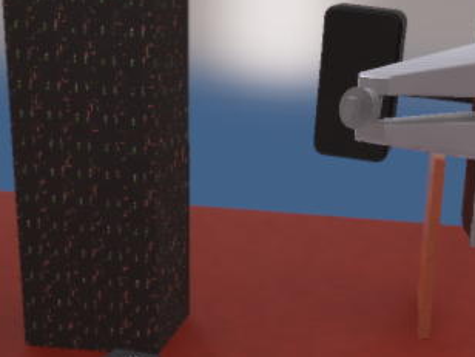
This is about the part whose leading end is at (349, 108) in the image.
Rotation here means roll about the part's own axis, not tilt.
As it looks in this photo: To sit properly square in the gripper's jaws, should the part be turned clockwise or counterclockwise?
counterclockwise
